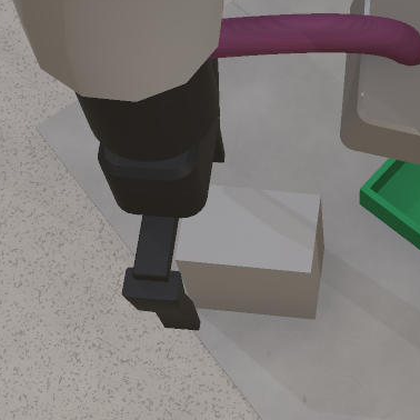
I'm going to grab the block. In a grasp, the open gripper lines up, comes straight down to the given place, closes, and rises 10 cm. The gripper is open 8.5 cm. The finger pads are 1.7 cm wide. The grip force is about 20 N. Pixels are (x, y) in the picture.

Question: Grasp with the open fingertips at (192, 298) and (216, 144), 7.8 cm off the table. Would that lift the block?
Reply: No.
